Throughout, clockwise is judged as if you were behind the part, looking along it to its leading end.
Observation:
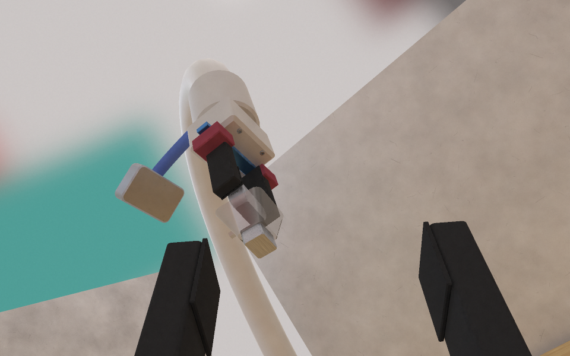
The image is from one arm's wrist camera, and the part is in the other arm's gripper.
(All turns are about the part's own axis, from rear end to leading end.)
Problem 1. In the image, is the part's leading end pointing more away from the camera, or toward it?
Toward
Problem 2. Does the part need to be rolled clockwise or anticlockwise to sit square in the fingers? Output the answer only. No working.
Clockwise
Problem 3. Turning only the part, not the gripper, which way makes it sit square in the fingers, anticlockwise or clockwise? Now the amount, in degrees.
Clockwise, 8°
